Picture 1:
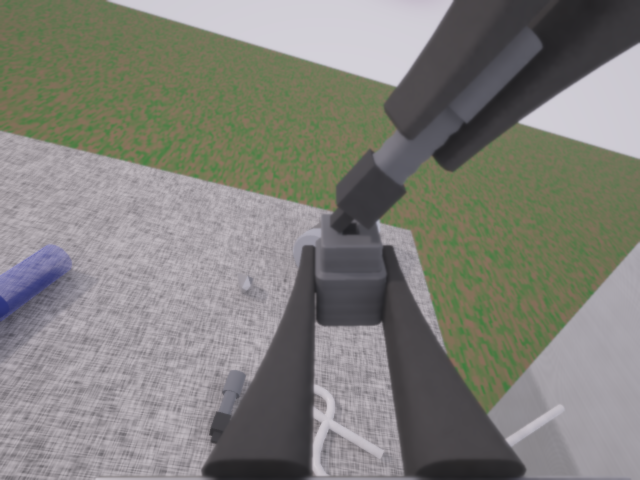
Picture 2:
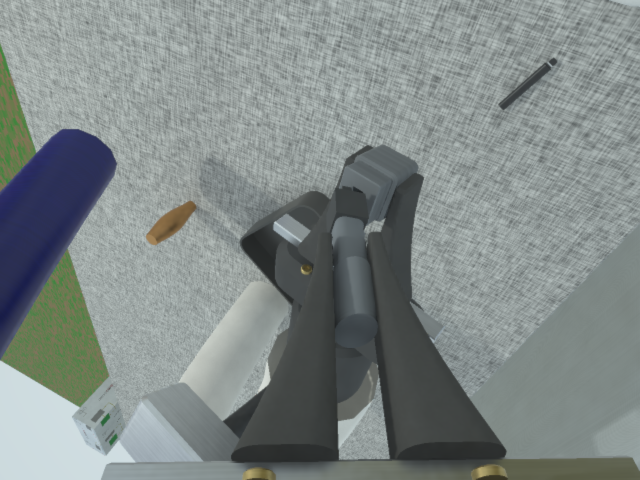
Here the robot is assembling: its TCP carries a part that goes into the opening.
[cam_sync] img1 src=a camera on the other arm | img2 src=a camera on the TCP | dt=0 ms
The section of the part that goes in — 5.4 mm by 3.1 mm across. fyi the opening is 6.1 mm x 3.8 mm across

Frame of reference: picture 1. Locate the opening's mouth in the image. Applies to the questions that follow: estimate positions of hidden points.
(349, 228)
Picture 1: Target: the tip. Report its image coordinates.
(334, 224)
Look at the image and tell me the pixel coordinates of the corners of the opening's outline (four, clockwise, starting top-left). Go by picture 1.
(341, 222), (356, 222), (358, 234), (342, 234)
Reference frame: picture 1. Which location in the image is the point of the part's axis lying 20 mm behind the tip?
(392, 164)
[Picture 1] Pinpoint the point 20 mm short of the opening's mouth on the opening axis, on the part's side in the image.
(352, 148)
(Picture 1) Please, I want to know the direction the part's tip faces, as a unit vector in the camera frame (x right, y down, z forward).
[-0.63, 0.66, 0.41]
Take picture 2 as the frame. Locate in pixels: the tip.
(344, 192)
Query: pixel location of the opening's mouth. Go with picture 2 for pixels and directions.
(355, 197)
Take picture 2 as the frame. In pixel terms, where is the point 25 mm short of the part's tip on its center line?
(348, 244)
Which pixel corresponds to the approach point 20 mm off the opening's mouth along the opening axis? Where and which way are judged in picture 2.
(317, 219)
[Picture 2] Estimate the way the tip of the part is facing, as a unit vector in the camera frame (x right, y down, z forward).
[-0.01, -0.66, 0.75]
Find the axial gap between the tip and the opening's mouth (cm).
0.1 cm
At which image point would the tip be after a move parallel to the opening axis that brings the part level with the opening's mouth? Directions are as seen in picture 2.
(346, 191)
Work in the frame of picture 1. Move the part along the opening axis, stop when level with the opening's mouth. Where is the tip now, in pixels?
(334, 228)
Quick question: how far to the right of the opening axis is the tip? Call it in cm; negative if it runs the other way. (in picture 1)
-0.4
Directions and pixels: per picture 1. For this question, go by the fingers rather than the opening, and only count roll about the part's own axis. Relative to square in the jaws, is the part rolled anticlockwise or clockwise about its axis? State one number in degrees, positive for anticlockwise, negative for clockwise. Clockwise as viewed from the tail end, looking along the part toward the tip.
-15
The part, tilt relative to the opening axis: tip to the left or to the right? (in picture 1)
left
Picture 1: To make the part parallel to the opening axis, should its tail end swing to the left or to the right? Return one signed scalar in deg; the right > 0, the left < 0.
-39
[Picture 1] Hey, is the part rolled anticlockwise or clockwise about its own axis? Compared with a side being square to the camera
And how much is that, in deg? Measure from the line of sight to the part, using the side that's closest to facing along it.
anticlockwise, 20 deg
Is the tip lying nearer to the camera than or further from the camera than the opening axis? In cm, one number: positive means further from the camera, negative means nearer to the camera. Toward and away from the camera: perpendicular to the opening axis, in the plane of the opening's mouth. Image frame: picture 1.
0.0
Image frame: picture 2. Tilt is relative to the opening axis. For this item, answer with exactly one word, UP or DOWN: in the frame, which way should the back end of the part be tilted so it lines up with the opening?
UP
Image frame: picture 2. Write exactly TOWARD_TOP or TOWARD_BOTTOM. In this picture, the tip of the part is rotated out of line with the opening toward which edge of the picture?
TOWARD_TOP
